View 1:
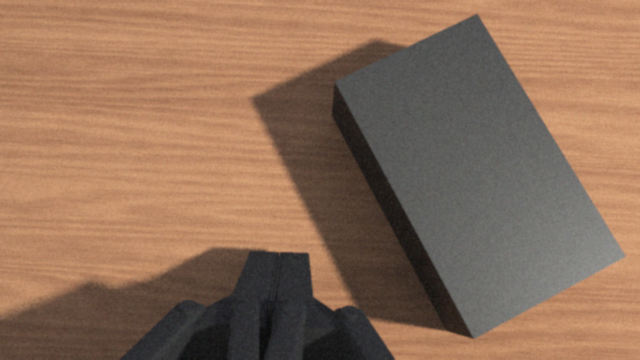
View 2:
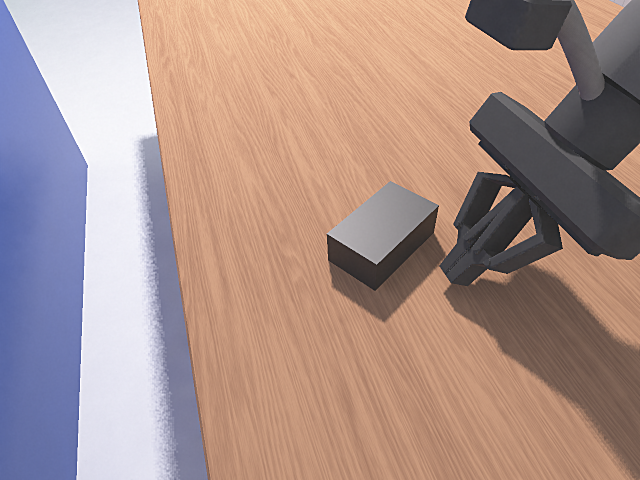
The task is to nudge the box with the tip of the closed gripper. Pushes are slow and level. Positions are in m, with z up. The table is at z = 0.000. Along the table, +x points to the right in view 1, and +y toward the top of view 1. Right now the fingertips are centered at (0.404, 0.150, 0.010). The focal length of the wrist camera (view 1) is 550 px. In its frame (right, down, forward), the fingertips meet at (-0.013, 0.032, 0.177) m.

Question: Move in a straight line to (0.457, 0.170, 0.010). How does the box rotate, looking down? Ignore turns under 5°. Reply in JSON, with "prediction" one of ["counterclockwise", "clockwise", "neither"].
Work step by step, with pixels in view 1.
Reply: The push goes from (279, 279) to (440, 218).
In view 1, it goes mostly right.
The center of mass is at (461, 177). Projected to the push's height, it's at (456, 181).
The push's line passes below the center of mass.
Pushing right, below the center of mass, turns it counterclockwise.
Answer: {"prediction": "counterclockwise"}

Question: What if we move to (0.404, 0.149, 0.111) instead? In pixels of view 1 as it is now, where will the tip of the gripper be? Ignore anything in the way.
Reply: (232, 266)
